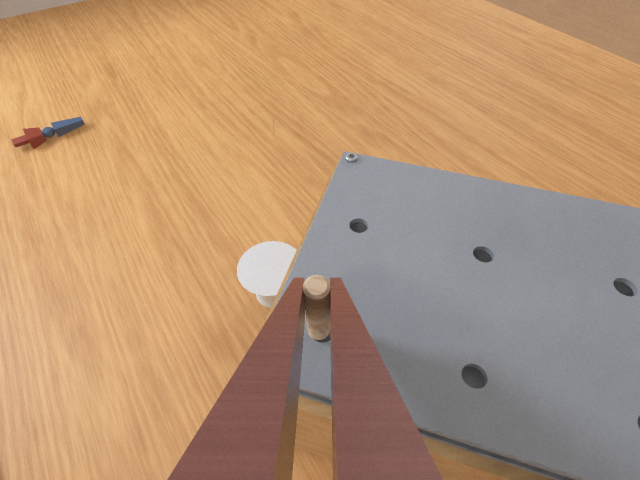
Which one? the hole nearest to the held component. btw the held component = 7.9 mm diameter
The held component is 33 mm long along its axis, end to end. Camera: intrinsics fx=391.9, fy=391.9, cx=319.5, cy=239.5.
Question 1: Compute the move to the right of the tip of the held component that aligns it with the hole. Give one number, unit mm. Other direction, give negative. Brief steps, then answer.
Tip at [318, 330], hole at [322, 331]
Gap along the axis ≈ 1.2 mm
Pushed straight in, it lands at [318, 331]
Its miss has a component of 3.8 px to the left
Scale that way ≈ 2.8 px/mm
Offset = 3.8 / 2.8 = 1.4 mm
=> 1.4
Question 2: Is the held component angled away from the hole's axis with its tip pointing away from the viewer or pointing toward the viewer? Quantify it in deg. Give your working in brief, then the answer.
If it were straight, the held component would be seen about 26° from end-on
It's seen about 22° from end-on
Its top leans 26 - 22 = 4° toward the viewer, so its tip points away from the viewer
=> Away, 4 degrees
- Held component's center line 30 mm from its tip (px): [316, 290]
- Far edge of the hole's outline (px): [322, 321]
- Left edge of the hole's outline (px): [310, 331]
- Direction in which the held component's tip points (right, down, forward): [0.02, 0.58, 0.82]
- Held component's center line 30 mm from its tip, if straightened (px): [317, 284]
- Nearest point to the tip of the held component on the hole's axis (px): [322, 330]
